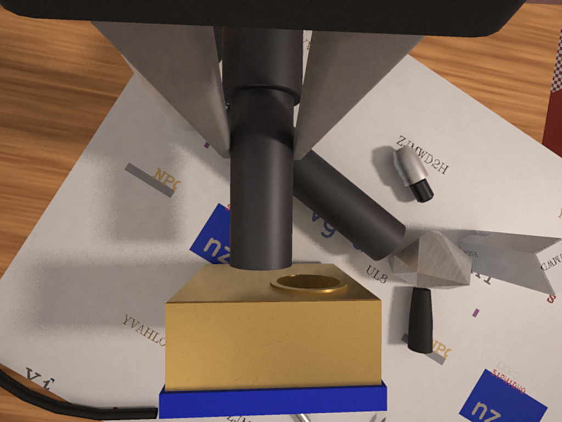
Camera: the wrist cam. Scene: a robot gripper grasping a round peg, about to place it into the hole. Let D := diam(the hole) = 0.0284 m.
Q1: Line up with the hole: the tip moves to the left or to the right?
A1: Right

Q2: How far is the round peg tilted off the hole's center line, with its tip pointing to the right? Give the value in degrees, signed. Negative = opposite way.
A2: 0

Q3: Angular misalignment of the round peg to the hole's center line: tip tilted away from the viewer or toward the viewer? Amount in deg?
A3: 1° away
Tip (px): (260, 264)
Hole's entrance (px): (308, 280)
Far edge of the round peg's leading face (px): (263, 258)
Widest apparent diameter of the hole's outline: 64 px
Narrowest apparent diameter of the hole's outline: 14 px
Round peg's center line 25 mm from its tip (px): (261, 206)
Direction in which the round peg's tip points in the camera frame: [-0.01, 1.00, 0.02]
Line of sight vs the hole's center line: 78°
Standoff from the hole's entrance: 0.008 m
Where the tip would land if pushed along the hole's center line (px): (260, 282)
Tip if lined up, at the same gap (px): (308, 263)
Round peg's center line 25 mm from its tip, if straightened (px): (261, 206)
